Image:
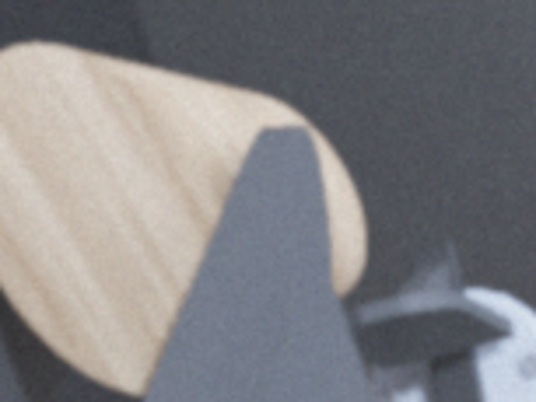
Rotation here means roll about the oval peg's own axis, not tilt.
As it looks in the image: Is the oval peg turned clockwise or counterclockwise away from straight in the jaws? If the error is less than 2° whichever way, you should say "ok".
Counterclockwise
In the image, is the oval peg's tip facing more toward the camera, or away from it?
Away
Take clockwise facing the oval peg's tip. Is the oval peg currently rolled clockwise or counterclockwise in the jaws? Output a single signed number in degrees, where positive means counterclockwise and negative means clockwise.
-30
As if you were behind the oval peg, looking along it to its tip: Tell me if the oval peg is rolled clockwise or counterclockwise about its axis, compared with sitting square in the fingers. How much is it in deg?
Counterclockwise, 30°
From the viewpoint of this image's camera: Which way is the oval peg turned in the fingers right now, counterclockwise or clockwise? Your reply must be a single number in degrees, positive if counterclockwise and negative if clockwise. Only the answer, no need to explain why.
30
